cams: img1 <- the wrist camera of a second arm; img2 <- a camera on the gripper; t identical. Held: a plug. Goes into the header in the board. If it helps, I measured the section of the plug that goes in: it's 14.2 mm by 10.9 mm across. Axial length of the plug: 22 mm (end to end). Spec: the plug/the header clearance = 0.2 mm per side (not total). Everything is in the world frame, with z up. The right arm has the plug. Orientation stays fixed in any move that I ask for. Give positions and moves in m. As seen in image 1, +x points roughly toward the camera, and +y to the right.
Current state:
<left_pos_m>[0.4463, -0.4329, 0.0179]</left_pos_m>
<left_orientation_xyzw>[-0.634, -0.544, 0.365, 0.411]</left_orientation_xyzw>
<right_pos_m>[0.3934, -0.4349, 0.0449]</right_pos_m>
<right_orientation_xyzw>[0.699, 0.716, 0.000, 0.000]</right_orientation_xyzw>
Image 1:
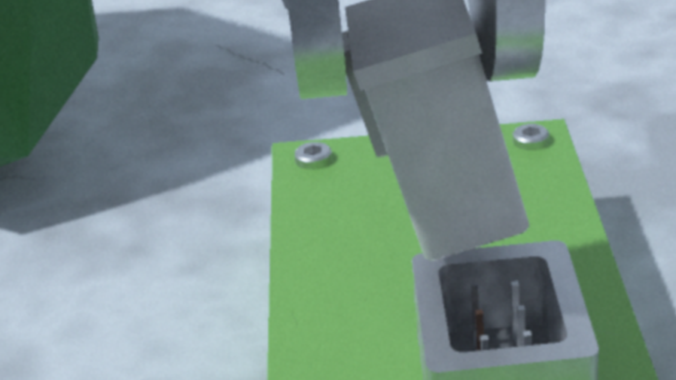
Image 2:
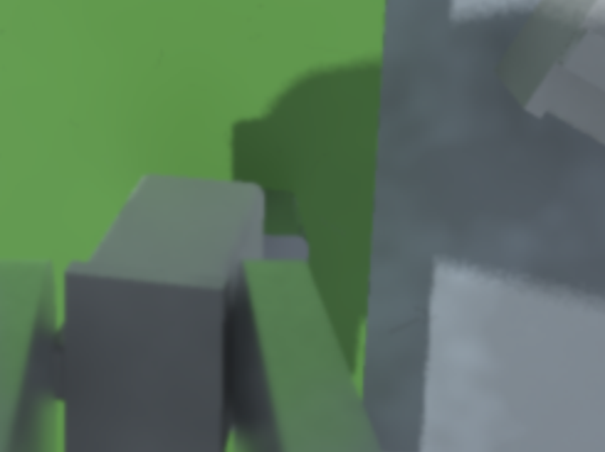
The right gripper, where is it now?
[0.3934, -0.4349, 0.0449]
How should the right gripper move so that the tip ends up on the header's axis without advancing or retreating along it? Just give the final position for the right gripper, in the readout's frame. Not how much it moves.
[0.4033, -0.4331, 0.0449]
